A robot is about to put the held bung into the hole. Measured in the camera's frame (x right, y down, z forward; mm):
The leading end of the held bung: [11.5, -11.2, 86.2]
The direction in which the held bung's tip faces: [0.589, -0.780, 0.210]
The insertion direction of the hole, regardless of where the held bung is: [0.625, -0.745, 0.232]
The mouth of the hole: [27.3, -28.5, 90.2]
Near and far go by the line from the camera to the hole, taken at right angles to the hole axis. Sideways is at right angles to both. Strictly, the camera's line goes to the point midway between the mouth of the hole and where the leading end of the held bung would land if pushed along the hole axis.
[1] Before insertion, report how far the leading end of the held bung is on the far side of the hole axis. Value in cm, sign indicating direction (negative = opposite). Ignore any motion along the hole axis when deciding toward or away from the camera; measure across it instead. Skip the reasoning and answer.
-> 0.2
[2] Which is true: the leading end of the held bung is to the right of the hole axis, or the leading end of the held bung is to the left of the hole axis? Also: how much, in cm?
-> Left, 0.1 cm
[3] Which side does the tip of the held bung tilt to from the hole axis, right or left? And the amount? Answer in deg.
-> Left, 3°
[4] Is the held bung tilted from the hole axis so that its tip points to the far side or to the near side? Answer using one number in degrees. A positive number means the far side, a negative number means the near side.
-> -1
